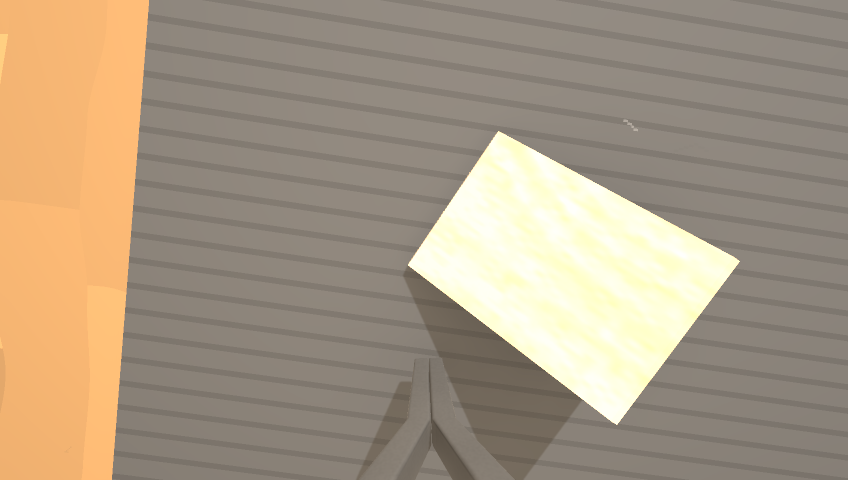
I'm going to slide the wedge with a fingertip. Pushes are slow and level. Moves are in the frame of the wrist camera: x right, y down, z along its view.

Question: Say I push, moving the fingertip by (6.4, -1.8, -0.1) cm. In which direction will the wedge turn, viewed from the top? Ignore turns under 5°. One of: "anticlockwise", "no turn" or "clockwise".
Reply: anticlockwise

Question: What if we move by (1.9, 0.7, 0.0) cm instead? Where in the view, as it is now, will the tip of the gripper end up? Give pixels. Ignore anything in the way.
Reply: (488, 391)

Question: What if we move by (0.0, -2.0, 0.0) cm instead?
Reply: (428, 308)

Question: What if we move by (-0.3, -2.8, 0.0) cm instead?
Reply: (419, 284)
